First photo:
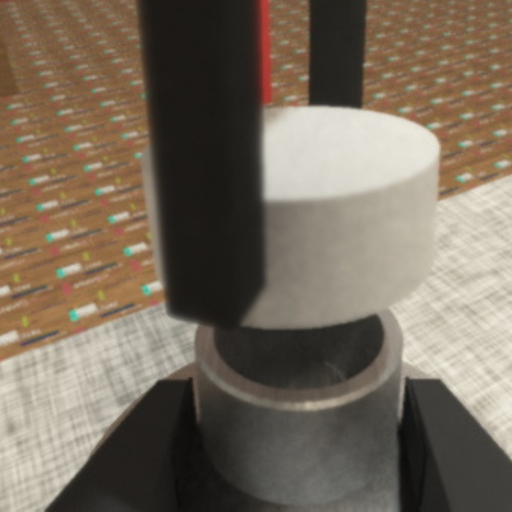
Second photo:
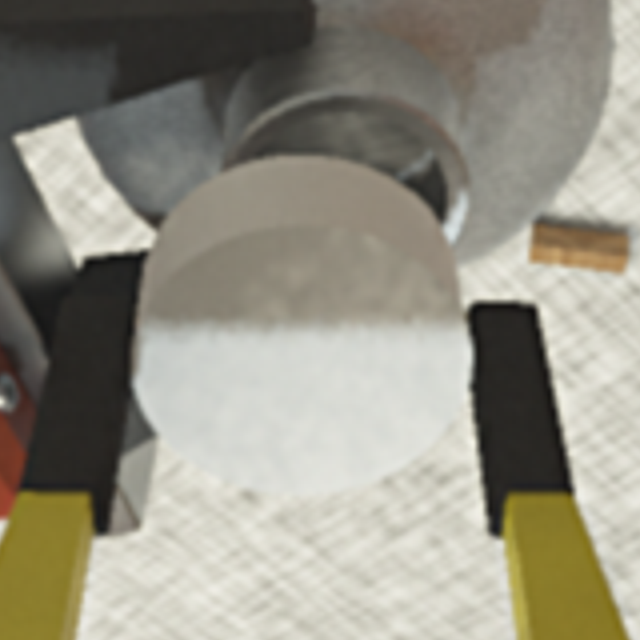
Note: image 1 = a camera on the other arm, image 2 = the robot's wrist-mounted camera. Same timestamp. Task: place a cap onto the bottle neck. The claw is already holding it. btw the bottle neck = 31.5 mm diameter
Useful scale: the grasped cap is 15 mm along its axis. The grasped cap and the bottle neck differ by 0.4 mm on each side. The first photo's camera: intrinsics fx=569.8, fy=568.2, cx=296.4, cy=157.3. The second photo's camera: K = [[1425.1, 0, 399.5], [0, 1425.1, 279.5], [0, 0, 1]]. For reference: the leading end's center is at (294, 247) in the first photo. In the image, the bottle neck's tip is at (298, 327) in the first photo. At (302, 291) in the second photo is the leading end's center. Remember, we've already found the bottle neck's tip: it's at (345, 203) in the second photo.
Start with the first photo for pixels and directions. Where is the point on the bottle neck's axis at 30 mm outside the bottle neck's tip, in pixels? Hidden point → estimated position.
(297, 142)
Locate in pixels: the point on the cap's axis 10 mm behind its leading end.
(291, 176)
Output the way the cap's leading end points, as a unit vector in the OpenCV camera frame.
[0.03, 0.94, 0.33]
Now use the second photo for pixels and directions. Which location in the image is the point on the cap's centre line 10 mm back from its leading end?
(302, 343)
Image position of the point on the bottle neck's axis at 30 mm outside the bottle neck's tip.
(350, 355)
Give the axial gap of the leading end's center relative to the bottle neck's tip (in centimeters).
1.71
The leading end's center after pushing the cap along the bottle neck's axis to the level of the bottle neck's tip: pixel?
(302, 210)
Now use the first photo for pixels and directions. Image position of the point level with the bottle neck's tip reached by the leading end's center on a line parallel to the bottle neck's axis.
(295, 351)
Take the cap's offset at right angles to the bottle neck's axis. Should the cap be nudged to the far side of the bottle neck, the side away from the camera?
Yes
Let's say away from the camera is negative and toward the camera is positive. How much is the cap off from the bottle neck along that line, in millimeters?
+5.4 mm
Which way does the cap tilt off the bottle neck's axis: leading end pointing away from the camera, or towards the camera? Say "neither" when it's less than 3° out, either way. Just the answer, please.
neither
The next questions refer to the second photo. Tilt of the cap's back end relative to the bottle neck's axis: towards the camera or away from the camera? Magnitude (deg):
2.1° towards
